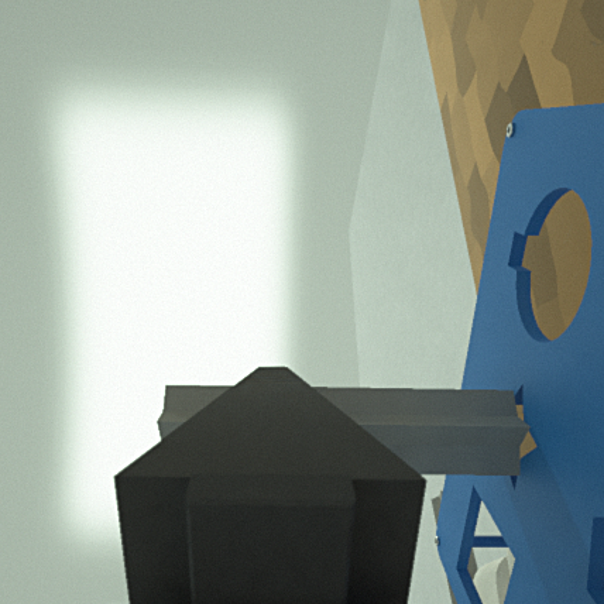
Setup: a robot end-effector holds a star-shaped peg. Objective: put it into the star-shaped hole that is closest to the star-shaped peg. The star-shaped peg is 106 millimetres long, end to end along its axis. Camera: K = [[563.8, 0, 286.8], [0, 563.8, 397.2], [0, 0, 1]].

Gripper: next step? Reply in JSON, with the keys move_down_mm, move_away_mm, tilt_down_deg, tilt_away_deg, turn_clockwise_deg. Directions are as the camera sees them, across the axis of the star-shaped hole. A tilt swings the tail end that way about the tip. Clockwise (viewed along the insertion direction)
{"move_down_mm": 0.1, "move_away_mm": 0.3, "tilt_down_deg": 0, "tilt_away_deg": 0, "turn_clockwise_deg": 20}

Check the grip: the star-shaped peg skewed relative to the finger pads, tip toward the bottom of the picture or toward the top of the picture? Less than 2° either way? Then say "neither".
neither

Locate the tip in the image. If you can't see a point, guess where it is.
[510, 434]

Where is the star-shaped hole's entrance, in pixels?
[511, 434]

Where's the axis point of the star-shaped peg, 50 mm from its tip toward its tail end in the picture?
[349, 432]

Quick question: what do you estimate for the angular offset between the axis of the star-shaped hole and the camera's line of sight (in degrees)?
66°

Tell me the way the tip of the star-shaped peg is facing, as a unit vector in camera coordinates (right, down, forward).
[1.00, 0.02, 0.03]

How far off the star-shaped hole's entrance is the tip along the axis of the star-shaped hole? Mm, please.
0.2 mm

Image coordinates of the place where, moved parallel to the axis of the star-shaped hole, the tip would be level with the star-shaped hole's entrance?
[511, 434]

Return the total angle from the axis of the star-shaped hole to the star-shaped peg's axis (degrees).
0°
